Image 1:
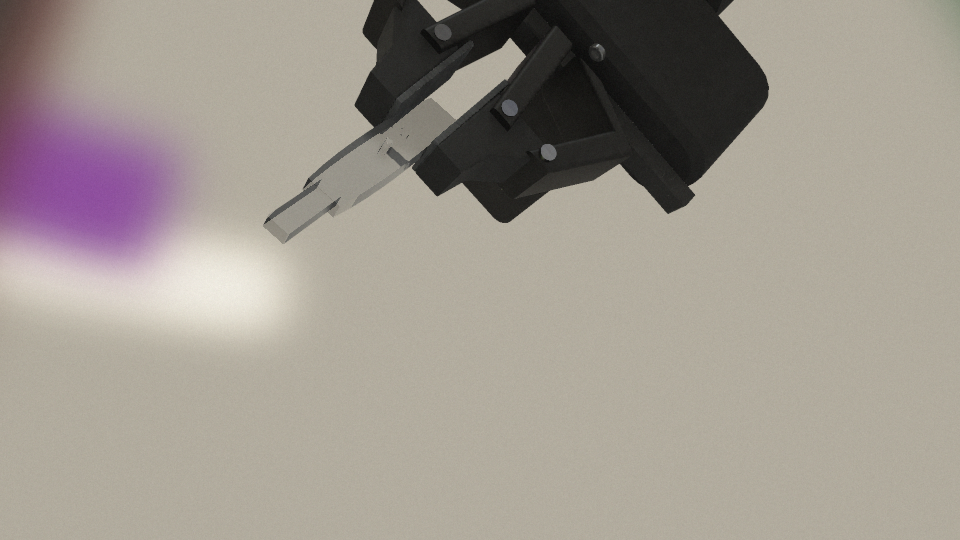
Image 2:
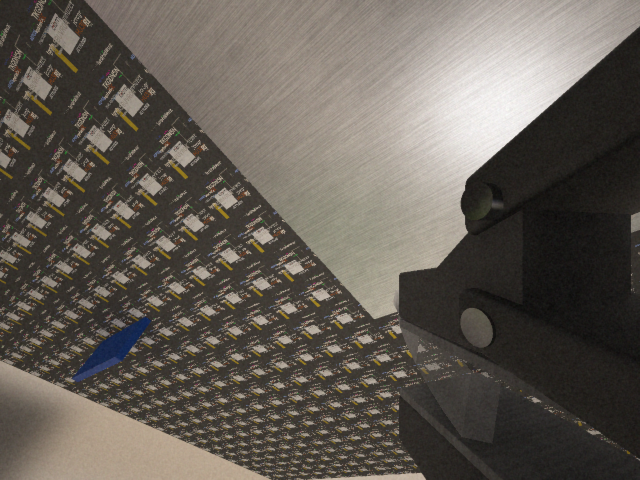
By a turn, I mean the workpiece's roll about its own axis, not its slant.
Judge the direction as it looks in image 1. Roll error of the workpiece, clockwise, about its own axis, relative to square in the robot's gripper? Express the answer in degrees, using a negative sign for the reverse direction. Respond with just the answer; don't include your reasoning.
-7.8
